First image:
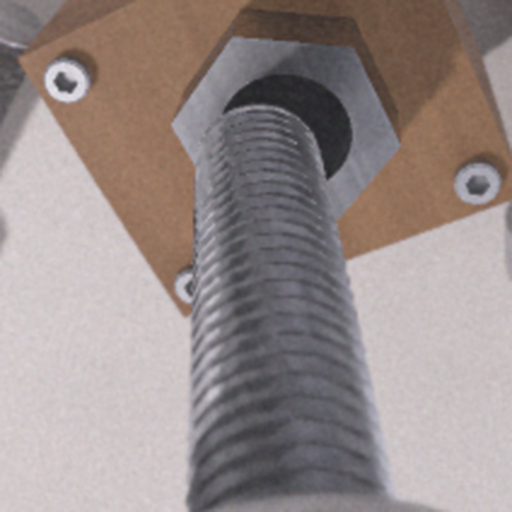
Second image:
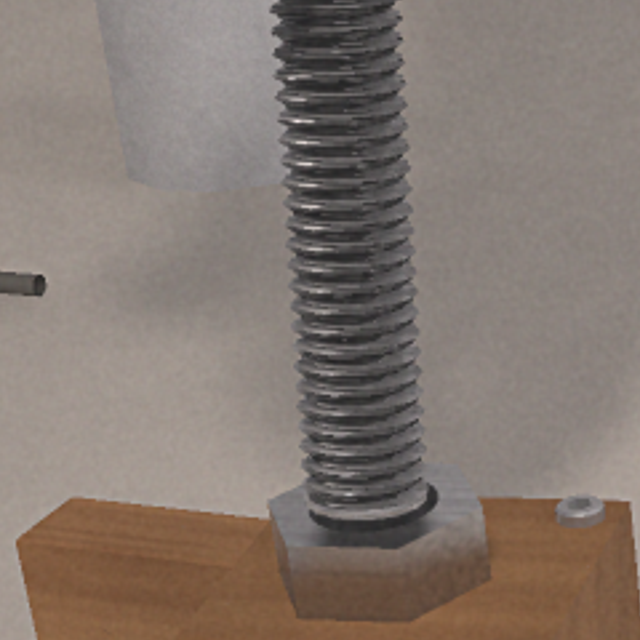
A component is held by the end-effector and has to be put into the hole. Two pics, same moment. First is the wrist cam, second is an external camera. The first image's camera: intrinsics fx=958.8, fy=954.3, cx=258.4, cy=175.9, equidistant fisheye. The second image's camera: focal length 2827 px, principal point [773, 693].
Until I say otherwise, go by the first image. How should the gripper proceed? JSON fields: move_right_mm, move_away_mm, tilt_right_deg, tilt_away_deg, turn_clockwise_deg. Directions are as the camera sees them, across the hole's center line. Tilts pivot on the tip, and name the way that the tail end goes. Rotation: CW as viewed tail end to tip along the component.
{"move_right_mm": 2.9, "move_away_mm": -2.9, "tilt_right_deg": -7, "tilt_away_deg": 3, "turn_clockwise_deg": 0}

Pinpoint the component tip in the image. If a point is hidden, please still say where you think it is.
[257, 159]

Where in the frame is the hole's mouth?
[285, 135]

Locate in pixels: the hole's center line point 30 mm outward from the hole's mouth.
[265, 272]

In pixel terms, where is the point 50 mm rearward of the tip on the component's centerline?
[284, 438]

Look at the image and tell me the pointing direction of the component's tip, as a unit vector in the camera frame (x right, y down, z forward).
[-0.04, -0.47, 0.88]

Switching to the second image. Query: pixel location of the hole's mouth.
[373, 503]

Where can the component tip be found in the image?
[366, 501]

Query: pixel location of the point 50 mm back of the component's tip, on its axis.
[342, 105]

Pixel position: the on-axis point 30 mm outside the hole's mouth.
[340, 283]

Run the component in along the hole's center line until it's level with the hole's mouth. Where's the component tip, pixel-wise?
[368, 517]

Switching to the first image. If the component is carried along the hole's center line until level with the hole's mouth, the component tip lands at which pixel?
[259, 151]

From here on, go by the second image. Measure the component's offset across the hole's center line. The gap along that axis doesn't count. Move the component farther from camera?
Yes
